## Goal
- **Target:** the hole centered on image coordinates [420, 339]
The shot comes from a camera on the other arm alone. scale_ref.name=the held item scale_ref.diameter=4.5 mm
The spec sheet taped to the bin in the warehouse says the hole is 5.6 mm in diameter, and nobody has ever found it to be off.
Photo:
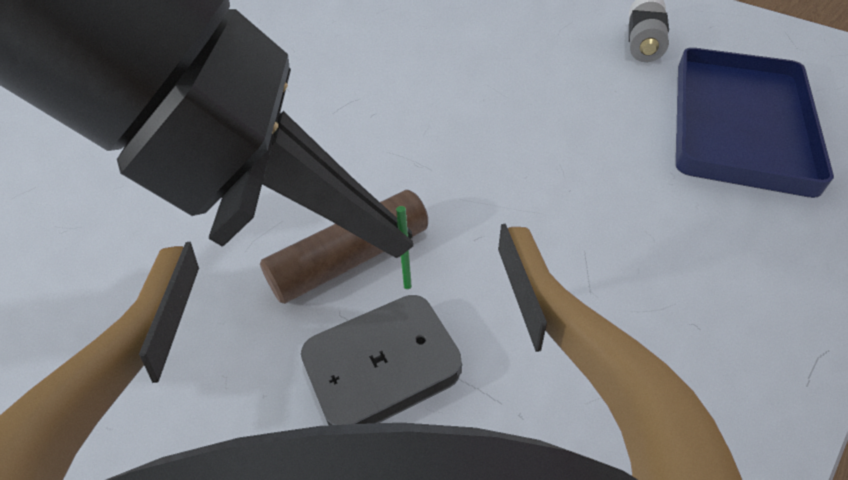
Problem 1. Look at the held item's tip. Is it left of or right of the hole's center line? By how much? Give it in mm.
5.1 mm left

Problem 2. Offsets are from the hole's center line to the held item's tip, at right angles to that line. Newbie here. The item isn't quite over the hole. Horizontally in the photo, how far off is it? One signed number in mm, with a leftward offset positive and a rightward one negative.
+5.1 mm

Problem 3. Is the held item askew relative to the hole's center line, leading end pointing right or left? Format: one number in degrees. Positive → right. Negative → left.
0

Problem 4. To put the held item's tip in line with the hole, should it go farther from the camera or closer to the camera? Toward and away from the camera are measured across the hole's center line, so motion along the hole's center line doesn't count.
closer

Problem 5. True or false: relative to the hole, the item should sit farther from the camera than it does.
False

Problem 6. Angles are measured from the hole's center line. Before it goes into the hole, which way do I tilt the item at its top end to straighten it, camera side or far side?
Camera side

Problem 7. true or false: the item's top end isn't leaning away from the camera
false

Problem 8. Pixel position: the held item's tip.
(407, 286)

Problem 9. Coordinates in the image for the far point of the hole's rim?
(420, 335)

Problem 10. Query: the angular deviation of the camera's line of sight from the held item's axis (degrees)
44

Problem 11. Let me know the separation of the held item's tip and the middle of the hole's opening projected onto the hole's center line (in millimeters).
28.5

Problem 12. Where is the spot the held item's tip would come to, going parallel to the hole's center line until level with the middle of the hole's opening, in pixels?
(410, 316)
